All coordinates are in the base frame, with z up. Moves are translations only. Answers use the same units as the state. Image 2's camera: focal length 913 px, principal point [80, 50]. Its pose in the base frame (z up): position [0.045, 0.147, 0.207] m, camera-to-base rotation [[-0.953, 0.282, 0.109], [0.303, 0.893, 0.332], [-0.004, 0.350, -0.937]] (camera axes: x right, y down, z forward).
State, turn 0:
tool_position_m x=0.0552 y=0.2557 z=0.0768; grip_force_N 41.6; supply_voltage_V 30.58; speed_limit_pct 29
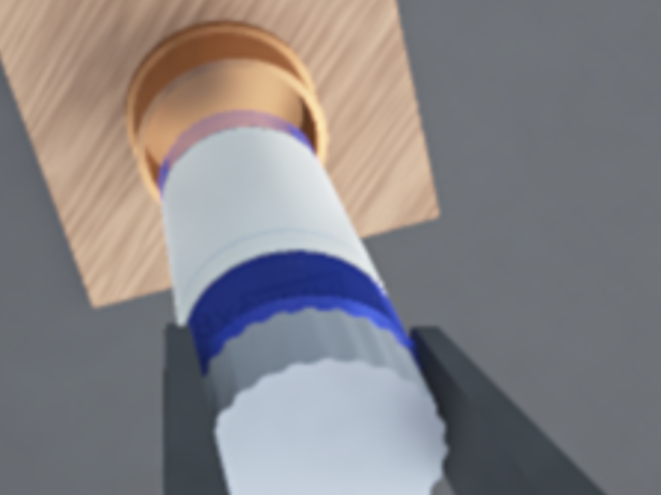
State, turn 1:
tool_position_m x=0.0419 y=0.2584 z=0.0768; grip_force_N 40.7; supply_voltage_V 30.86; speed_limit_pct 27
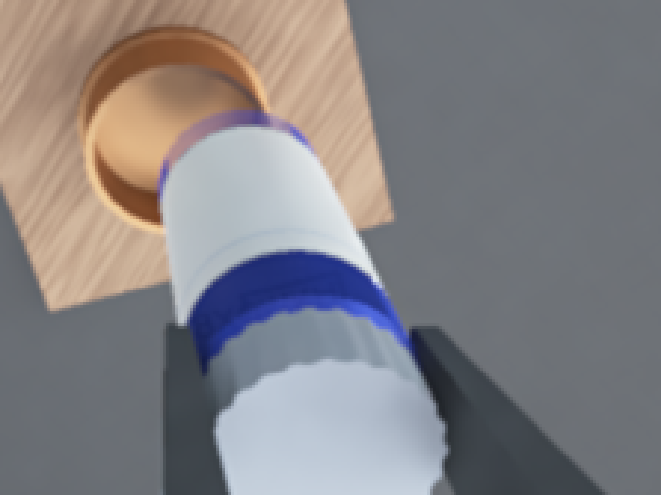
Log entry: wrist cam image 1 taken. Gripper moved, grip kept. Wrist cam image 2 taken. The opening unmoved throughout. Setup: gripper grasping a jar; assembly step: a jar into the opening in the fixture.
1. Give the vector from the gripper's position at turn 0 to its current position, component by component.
x=-0.0133 y=0.0027 z=0.0000
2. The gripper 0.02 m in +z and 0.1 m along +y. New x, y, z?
x=0.0419 y=0.3584 z=0.0968
